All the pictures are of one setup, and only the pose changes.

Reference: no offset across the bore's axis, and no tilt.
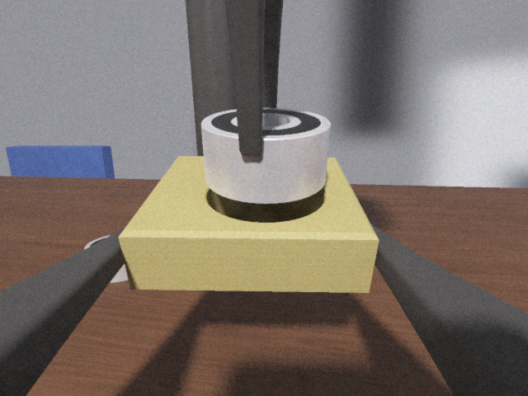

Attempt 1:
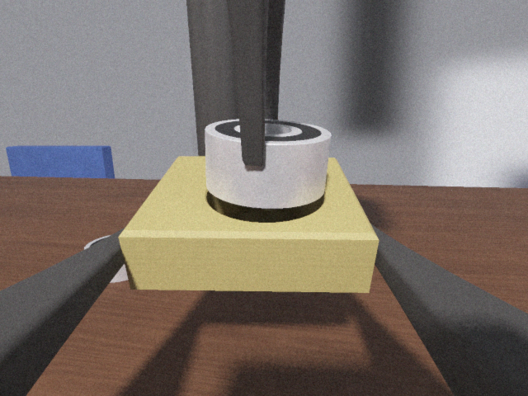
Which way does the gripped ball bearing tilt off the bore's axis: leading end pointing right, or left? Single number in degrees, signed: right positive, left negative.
-2.3
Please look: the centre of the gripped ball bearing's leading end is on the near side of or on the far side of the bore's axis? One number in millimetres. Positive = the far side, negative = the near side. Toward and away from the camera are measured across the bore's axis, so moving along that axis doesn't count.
0.1
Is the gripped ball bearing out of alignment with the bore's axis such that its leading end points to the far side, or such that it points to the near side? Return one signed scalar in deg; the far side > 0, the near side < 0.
-4.0
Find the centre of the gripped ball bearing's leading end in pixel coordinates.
(265, 184)
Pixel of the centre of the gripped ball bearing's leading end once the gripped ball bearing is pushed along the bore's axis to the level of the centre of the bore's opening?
(265, 191)

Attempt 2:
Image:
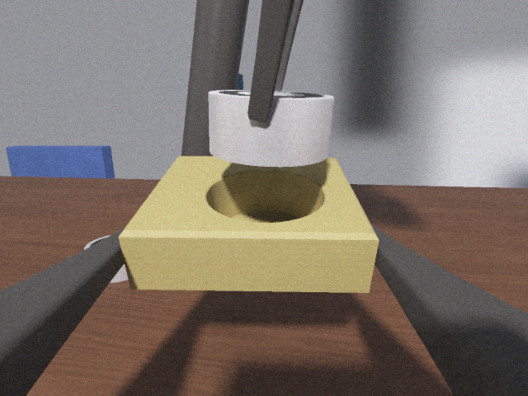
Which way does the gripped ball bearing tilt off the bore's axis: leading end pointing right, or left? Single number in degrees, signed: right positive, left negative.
-1.7
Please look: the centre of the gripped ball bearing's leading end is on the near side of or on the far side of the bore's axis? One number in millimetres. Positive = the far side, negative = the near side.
5.1
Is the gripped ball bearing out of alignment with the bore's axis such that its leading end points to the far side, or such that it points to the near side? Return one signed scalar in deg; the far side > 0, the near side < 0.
-5.8
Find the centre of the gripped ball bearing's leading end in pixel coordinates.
(268, 151)
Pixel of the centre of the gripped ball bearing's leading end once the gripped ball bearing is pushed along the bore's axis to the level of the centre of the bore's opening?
(268, 185)

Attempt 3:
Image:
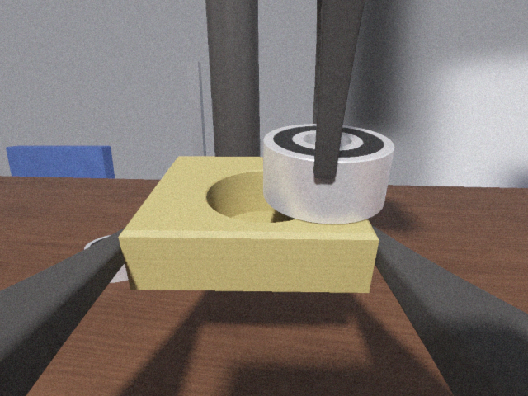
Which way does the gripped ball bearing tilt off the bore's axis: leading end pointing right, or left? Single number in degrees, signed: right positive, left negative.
0.0
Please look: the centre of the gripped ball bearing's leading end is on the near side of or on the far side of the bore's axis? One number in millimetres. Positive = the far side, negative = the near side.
-0.3
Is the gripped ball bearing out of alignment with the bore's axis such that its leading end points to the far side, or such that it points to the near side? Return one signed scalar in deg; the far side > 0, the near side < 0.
0.0
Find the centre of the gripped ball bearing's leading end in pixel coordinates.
(322, 193)
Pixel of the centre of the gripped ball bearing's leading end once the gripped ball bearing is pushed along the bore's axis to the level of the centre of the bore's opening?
(322, 194)

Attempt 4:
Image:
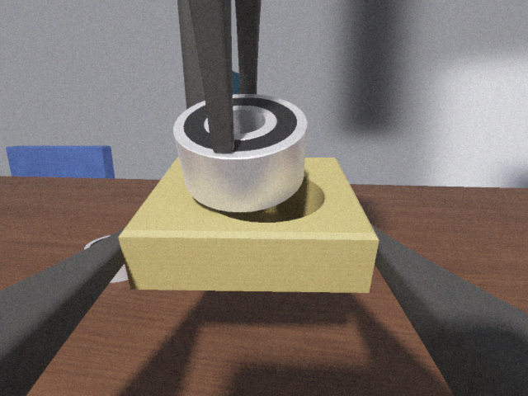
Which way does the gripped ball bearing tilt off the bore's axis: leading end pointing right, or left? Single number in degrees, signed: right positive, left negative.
1.9
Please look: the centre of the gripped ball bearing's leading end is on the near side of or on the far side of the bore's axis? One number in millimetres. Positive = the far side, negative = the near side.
0.9
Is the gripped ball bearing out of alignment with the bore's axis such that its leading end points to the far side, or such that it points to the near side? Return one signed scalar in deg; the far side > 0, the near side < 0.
14.0
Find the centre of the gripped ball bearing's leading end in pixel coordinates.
(244, 171)
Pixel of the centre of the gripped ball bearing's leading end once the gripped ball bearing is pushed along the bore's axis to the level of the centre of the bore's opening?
(244, 190)

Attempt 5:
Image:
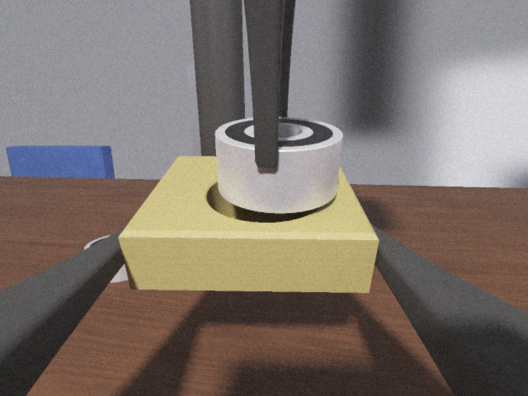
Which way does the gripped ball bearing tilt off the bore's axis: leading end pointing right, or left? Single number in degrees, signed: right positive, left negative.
-0.1
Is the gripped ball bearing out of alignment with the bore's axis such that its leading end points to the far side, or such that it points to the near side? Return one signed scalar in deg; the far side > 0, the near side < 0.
-0.3
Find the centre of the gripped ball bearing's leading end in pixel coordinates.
(277, 184)
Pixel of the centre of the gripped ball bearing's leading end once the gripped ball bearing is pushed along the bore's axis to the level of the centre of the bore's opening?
(277, 192)
